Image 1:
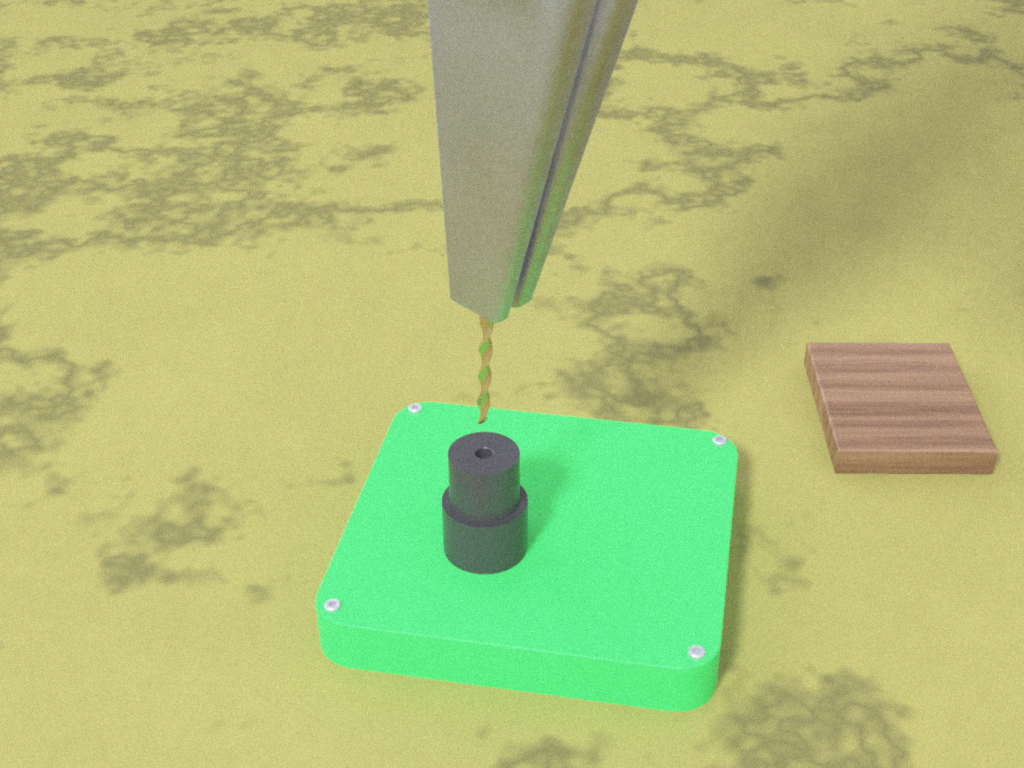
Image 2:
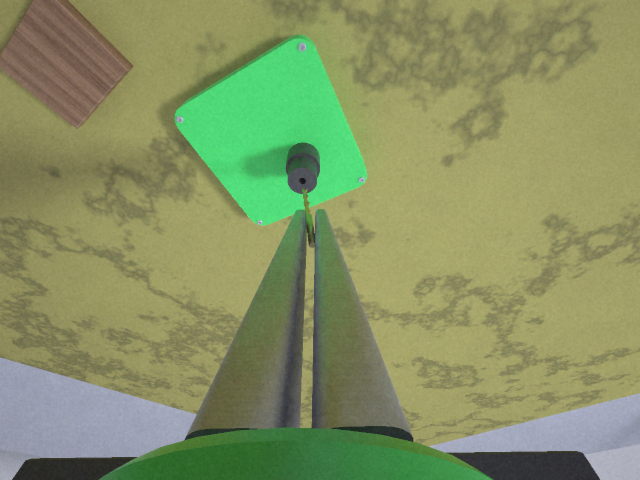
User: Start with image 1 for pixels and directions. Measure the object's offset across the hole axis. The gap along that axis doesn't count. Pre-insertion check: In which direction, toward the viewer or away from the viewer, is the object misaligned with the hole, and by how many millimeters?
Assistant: Toward the viewer, 2.3 mm
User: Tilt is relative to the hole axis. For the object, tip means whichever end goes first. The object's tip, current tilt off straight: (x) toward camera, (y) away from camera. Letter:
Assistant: y
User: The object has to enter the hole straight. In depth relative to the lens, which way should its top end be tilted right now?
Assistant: Away from the lens
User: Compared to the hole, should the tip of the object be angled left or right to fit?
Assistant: Right.
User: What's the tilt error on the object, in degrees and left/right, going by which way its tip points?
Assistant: 2° left
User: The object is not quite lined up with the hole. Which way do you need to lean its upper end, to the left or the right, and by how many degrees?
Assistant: To the left, 2°
